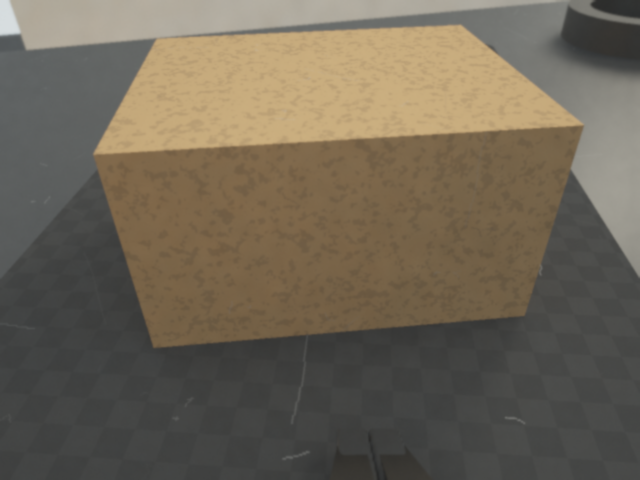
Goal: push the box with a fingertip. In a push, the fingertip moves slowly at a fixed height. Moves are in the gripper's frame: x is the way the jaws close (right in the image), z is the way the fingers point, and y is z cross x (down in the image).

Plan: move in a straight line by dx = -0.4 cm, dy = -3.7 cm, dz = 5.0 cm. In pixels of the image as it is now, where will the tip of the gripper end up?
[343, 278]

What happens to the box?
It slides along with almost no turn.
